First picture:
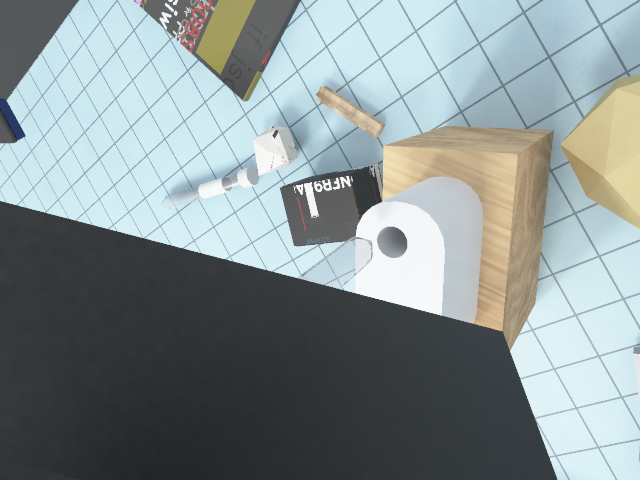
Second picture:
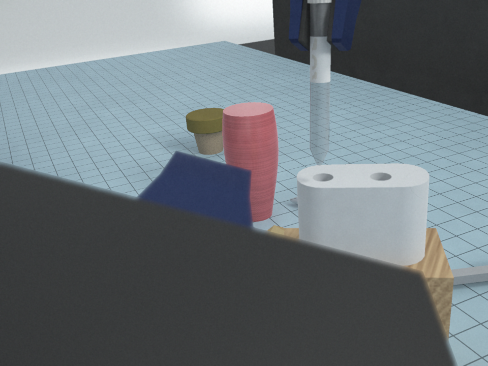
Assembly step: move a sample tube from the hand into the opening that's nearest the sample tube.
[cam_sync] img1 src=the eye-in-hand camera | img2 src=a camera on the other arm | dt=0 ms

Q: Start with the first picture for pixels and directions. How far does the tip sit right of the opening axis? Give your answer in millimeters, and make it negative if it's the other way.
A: -3.6

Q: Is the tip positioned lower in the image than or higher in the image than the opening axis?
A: Higher

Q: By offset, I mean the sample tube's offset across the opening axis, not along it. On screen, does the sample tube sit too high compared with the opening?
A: Yes

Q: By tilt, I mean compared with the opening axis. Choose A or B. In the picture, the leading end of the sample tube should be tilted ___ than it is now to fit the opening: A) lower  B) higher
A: A

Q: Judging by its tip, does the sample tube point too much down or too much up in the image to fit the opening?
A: up

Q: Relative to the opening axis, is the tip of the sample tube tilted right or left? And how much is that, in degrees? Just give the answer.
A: 4° left

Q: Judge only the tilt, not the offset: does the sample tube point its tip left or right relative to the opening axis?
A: Left
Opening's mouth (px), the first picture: (392, 242)
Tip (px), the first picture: (368, 243)
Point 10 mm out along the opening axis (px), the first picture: (376, 252)
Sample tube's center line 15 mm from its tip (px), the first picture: (345, 262)
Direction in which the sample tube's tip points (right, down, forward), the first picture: [0.45, -0.30, 0.84]
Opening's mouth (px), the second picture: (322, 177)
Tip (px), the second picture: (319, 164)
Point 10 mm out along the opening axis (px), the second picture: (322, 156)
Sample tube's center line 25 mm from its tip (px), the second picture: (319, 107)
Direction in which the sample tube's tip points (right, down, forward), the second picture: [0.04, 0.94, 0.34]
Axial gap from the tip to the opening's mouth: 7.4 mm
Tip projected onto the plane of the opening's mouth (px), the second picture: (319, 180)
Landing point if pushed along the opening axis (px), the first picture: (380, 235)
